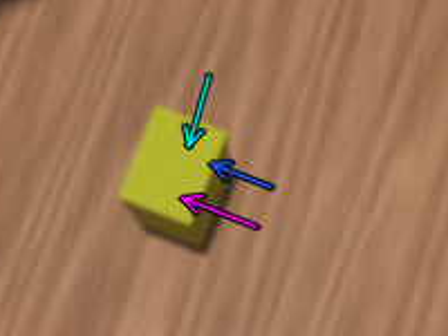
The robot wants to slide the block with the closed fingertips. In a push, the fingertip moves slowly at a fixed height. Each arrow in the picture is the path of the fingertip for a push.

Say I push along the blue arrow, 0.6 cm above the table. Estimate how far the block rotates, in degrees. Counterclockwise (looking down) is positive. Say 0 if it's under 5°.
44
